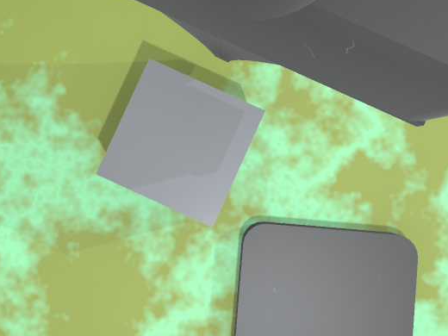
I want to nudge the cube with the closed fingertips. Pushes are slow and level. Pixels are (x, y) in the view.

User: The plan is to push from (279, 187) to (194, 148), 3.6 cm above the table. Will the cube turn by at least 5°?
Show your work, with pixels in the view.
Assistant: In the view, it goes mostly left.
The center of mass is at (183, 144).
The push's line passes through the center of mass.
Pushing left, through the center of mass, slides it with almost no turn.
Answer: No.
